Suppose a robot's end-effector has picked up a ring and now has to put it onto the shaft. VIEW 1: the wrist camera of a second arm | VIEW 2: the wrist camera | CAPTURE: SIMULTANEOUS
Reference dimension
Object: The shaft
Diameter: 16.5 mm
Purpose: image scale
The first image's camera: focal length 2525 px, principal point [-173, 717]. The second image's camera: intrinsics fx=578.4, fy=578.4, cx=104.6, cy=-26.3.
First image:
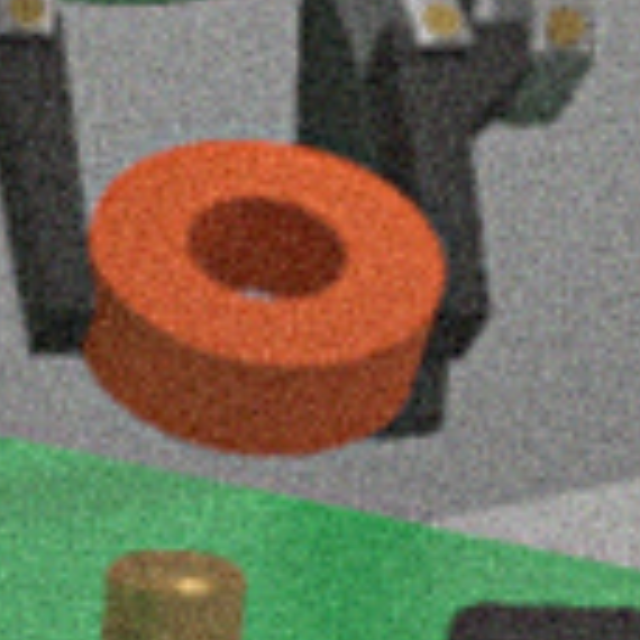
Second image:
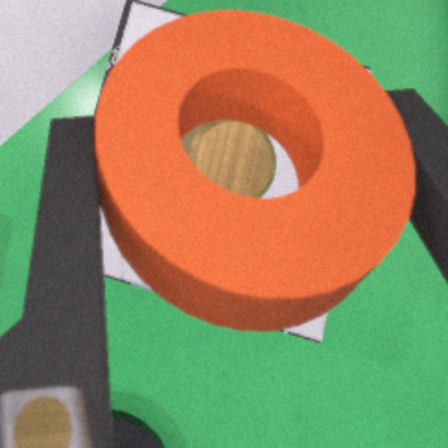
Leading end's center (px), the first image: [243, 342]
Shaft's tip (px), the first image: [175, 564]
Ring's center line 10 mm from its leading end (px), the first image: [260, 273]
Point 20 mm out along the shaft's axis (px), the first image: [185, 394]
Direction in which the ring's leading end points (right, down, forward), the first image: [-0.06, 0.65, 0.76]
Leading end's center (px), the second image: [233, 176]
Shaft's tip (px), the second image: [234, 160]
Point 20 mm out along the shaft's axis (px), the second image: [265, 173]
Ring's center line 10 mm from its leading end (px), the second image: [245, 141]
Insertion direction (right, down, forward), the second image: [-0.02, 0.22, 0.98]
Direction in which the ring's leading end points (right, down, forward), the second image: [0.01, 0.70, 0.72]
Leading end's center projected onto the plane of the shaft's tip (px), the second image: [200, 159]
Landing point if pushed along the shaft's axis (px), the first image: [230, 565]
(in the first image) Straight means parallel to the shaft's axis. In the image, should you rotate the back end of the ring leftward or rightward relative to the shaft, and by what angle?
Leftward, 7°
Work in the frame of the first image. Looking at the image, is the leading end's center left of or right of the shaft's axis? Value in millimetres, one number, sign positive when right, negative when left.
6.3
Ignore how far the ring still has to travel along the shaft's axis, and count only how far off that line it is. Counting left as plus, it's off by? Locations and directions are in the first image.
-6.3 mm
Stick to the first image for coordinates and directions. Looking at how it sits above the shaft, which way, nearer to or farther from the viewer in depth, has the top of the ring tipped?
Toward the viewer
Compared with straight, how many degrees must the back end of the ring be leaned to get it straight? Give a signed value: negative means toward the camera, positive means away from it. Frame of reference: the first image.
+31°
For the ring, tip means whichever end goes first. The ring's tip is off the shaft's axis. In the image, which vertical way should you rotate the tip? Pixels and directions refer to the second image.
Up
